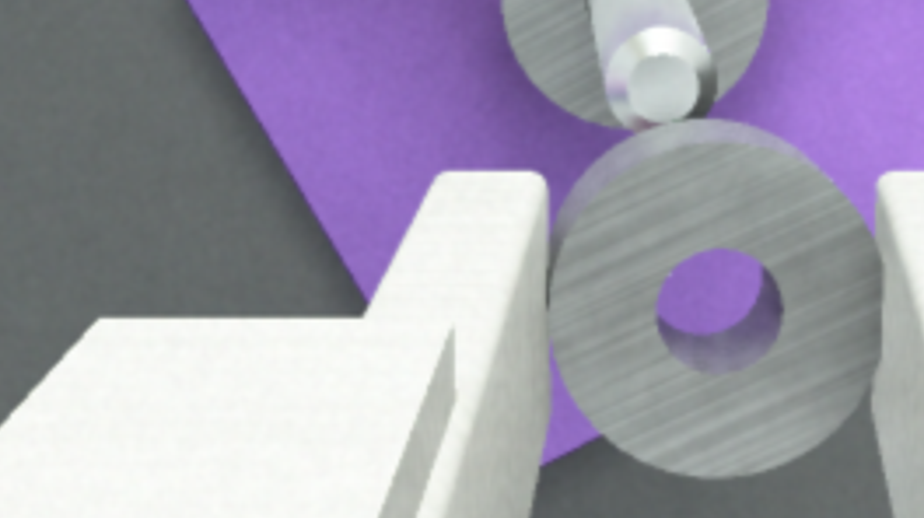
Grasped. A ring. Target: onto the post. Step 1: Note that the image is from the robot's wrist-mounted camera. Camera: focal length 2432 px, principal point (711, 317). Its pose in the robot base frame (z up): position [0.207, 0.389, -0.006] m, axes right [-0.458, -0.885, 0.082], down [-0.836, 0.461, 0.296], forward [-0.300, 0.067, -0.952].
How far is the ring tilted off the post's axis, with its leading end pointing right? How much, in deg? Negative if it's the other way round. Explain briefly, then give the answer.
Leading end at (702, 276)
10 mm back along its center line: (713, 299)
If it were straight, that would be at (713, 312)
The difference has a component of 0.6 px right
At about 13.07 px/mm, that's 0.6 / 13.07 = 0.0 mm
Its back end leans asin(0.0 / 10) = 0° that way
Answer: 0
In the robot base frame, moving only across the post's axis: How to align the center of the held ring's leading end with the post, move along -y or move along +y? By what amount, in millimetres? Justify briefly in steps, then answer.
Move right ≈ -3.0 mm, along [-0.46, -0.89, 0.00]
Move down in the image ≈ -14.9 mm, along [-0.89, 0.46, 0.00]
y: -3.0 × -0.89 + -14.9 × 0.46 = -4.2 mm
Answer: 4.2 mm -y
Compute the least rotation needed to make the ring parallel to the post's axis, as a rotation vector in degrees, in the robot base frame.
[-3, -5, 0]
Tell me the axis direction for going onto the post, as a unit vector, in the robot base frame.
[0.00, 0.00, -1.00]
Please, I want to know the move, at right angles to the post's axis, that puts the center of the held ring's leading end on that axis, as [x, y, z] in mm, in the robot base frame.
[14.6, -4.2, 0.0]
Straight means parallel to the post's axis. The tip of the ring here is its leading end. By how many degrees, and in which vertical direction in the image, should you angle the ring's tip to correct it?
6° up
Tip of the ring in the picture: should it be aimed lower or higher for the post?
higher
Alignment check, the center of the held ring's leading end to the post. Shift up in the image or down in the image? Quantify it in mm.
14.9 mm up
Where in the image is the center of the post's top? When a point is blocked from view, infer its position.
(662, 88)
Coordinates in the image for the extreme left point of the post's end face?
(627, 88)
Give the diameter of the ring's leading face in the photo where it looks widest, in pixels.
316
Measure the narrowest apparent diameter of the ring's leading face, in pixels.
308
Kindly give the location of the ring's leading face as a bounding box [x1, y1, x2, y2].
[544, 118, 859, 429]
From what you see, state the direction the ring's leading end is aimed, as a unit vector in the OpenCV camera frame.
[-0.09, -0.19, 0.98]
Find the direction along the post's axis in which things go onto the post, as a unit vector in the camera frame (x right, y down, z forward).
[-0.08, -0.30, 0.95]
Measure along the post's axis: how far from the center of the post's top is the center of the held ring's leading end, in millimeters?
Can't tell exactly when looking along the axis: roughly 0 to 18 mm. A look from the side would settle it.
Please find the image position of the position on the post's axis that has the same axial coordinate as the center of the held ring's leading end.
(664, 94)
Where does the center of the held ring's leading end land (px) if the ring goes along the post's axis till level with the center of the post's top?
(700, 267)
